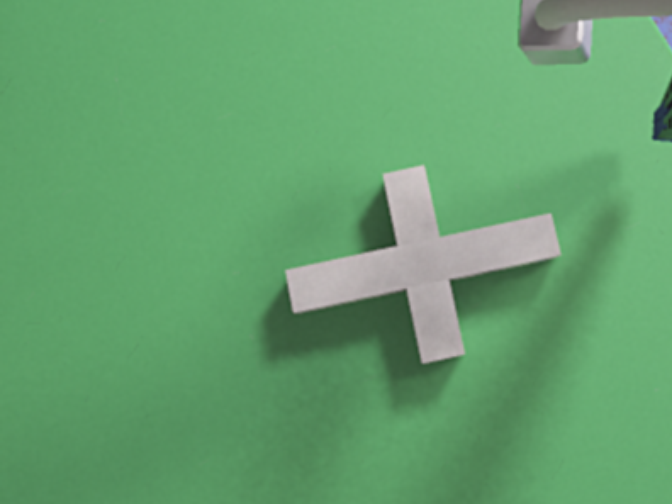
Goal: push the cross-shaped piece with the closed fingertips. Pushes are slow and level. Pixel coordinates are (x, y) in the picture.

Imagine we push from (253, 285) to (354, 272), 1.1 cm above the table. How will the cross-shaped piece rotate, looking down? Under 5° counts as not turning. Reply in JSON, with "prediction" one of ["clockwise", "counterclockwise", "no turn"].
{"prediction": "no turn"}

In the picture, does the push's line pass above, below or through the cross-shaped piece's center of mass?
Through it

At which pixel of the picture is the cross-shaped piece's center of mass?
(423, 264)

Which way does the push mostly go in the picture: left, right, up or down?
right
